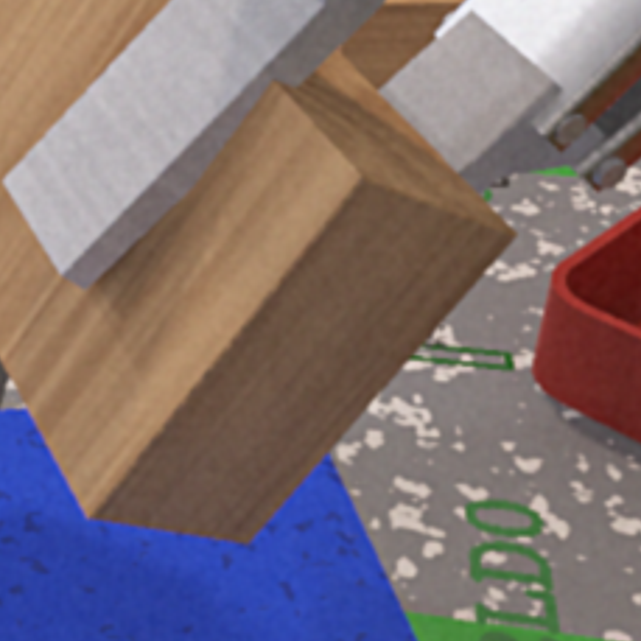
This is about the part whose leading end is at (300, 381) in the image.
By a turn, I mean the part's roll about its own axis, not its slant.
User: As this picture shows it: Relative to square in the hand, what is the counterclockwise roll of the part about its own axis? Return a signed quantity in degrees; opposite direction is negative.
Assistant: 14
